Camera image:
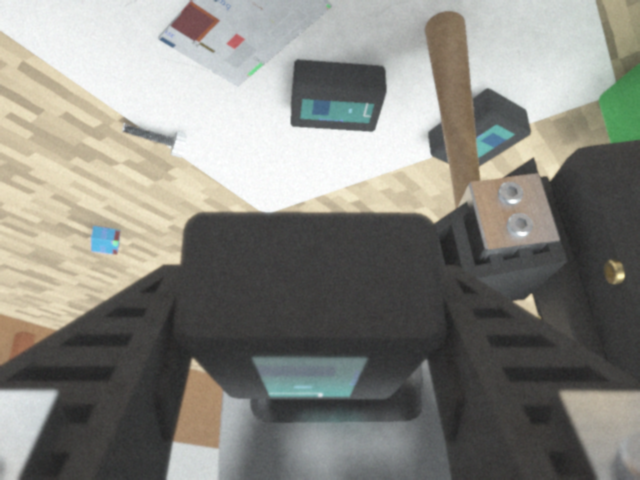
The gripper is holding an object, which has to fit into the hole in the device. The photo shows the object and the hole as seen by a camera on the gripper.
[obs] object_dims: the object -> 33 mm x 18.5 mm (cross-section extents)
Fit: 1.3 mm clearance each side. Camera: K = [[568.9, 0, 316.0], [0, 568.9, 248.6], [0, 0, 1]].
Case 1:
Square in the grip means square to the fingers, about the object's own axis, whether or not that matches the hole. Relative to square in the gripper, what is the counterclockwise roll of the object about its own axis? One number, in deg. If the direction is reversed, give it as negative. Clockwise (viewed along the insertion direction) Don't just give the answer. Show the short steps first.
Across its leading end, its midline runs from [233, 351] to [386, 351]
Square in the fingers, that would run from [233, 351] to [386, 351]
So it's rolled about 0°
Answer: 0
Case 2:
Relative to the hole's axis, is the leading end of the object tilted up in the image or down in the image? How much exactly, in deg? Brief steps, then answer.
Leading end at [309, 351]
30 mm back along its center line: [310, 309]
If it were straight, that would be at [286, 309]
The difference has a component of 0.1 px down in the image
At about 6.49 px/mm, that's 0.1 / 6.49 = 0.0 mm
Its back end leans asin(0.0 / 30) = 0° that way
Answer: 0°
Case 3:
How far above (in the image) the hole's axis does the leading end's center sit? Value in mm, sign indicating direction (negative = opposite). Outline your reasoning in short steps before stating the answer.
Leading end at [309, 351], hole at [335, 369]
Gap along the axis ≈ 7.9 mm
Pushed straight in, it lands at [314, 359]
Its miss has a component of 10.4 px up in the image
Scale that way ≈ 4.79 px/mm
Offset = 10.4 / 4.79 = 2.2 mm
Answer: 2.2
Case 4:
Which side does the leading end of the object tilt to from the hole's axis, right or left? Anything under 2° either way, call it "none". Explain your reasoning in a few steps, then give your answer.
Leading end at [309, 351]
30 mm back along its center line: [310, 309]
If it were straight, that would be at [286, 309]
The difference has a component of 23.2 px right
At about 6.66 px/mm, that's 23.2 / 6.66 = 3.5 mm
Its back end leans asin(3.5 / 30) = 7° that way, so its leading end points left
Answer: Left
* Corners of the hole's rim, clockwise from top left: [253, 322], [418, 317], [425, 421], [249, 423]
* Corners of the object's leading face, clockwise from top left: [235, 312], [384, 313], [388, 392], [230, 392]
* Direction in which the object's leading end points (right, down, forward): [-0.01, 0.38, 0.93]
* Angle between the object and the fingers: 58°
